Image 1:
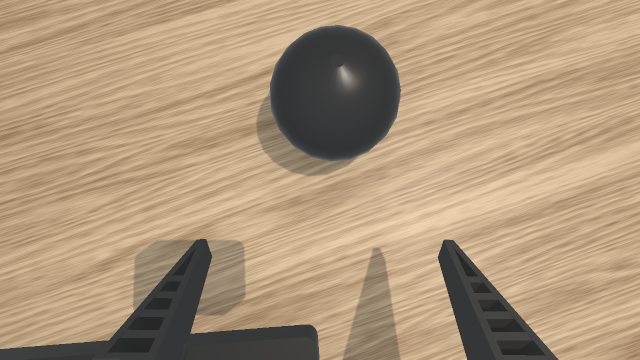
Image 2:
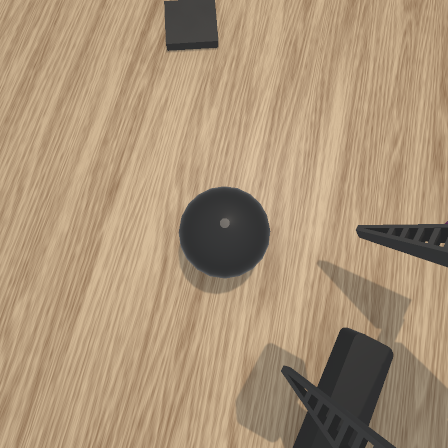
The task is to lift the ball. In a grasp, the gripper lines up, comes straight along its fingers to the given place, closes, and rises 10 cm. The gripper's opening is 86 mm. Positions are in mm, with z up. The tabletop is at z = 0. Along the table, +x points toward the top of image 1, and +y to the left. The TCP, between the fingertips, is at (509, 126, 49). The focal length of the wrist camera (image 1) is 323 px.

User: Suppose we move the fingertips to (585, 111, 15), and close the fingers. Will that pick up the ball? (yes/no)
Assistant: yes

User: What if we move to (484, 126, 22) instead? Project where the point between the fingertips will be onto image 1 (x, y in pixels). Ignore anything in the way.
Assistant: (324, 305)

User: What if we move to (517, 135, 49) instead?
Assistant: (300, 228)
